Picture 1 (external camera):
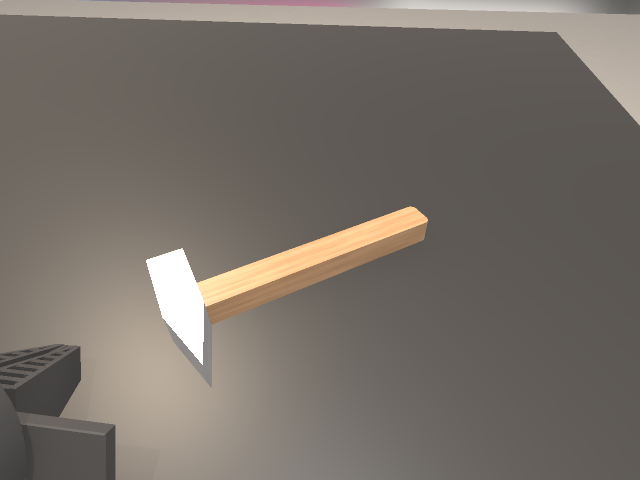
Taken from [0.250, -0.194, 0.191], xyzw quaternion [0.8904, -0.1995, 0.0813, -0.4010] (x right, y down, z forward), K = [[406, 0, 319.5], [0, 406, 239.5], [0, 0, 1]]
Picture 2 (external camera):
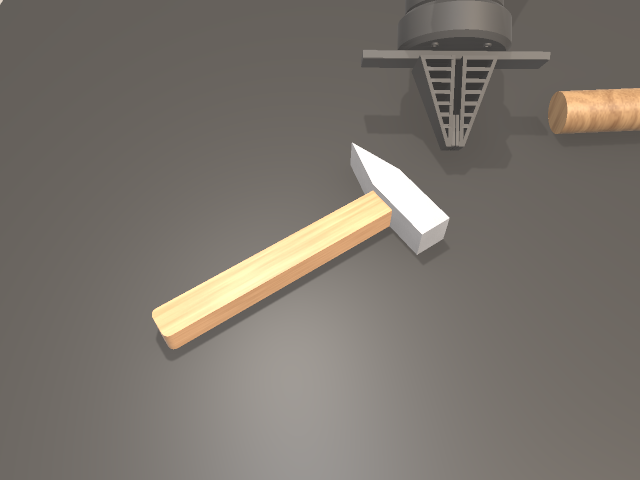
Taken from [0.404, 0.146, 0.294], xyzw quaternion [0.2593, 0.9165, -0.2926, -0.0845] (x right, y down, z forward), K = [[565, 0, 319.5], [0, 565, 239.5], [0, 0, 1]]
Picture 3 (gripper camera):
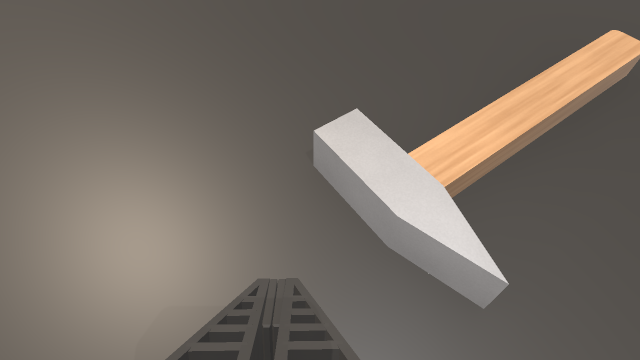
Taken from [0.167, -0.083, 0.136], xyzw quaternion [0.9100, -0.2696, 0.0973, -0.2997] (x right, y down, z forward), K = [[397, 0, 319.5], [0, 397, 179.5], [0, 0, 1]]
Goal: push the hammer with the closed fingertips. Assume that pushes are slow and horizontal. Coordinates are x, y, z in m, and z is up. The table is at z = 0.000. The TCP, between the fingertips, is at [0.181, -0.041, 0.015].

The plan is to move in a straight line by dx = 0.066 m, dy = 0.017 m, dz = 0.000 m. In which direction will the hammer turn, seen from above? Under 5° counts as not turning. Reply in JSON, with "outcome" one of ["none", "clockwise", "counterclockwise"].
{"outcome": "none"}
